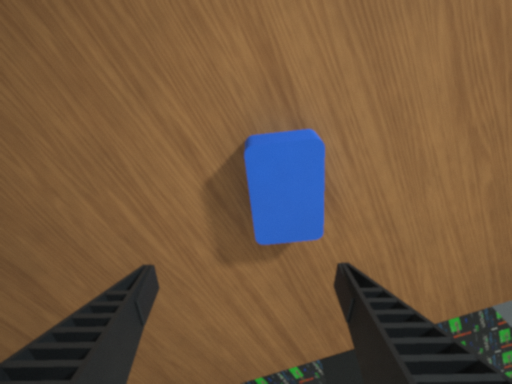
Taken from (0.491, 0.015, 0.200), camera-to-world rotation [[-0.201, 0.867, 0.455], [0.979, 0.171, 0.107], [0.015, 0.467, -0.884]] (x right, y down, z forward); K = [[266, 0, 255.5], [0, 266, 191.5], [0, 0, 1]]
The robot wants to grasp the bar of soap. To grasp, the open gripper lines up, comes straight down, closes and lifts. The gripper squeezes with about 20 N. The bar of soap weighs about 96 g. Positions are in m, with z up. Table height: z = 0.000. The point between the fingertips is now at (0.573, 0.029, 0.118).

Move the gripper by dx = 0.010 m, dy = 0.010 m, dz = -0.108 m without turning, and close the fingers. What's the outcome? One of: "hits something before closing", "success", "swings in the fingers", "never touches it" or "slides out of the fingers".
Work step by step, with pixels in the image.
Open fingertips: (212, 185) and (305, 184)
Their height above the table: 0.010 m
Way in: a finger hits the bar of soap at (308, 200).
Answer: hits something before closing
